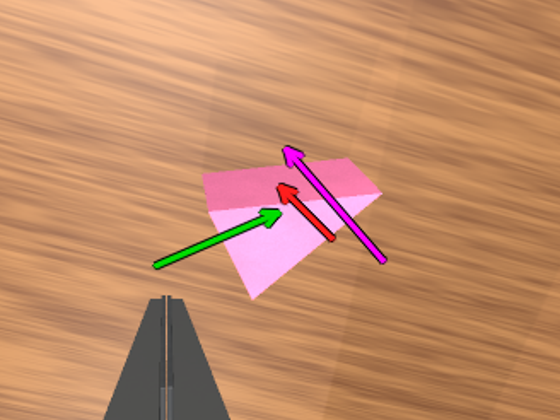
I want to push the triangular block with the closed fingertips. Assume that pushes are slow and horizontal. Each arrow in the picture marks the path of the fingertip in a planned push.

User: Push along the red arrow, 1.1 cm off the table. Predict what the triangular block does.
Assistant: It slides, and turns counterclockwise by about 45° (seen from above).
